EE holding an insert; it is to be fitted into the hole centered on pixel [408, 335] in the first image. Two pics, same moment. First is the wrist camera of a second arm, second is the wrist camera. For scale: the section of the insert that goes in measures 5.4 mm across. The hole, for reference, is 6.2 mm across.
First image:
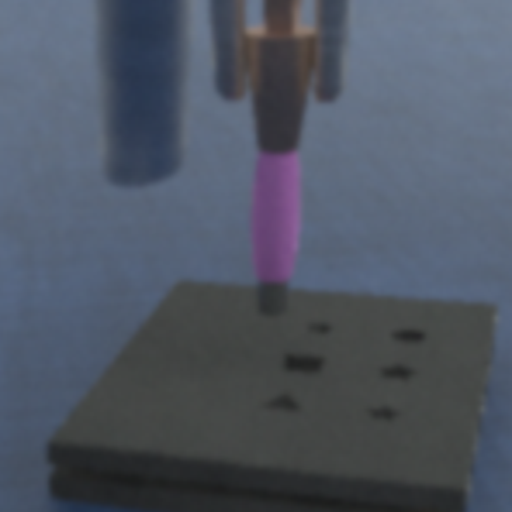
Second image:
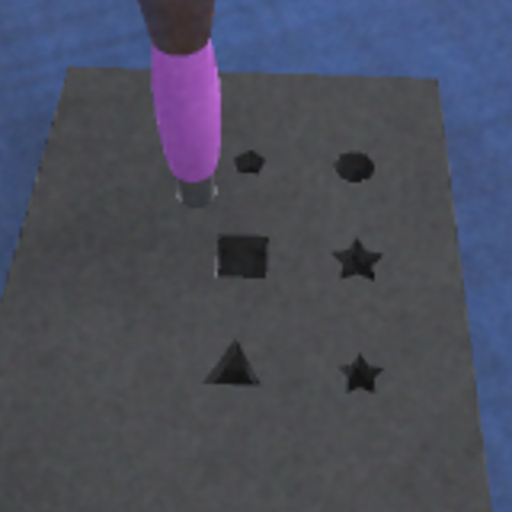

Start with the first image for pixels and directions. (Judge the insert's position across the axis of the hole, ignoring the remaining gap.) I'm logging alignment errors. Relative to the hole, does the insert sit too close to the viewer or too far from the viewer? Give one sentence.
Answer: It sits too close to the viewer.
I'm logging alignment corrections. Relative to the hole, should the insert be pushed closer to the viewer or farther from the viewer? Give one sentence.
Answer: It should be pushed farther from the viewer.
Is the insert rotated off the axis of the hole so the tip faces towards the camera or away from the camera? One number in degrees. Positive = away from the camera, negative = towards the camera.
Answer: -1
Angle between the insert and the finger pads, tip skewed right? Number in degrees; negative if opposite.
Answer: 0
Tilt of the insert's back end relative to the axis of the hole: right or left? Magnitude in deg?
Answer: 0°
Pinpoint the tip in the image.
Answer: x=272, y=311
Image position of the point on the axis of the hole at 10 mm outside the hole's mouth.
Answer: x=413, y=283
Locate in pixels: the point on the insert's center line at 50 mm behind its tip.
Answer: x=282, y=14
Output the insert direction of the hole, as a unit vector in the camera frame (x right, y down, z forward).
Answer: [0.02, 0.87, 0.50]
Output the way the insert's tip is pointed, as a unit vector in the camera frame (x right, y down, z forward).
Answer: [0.02, 0.88, 0.48]
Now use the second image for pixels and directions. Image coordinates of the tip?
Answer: x=196, y=194
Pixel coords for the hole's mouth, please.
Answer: x=354, y=166
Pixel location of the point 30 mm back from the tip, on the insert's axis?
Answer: x=179, y=25
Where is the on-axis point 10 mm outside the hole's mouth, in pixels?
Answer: x=360, y=123
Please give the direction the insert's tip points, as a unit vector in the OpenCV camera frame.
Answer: [0.00, 0.63, 0.77]
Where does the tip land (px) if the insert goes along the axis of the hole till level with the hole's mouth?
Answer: x=199, y=224
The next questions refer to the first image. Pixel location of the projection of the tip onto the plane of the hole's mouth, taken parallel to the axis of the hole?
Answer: x=270, y=349
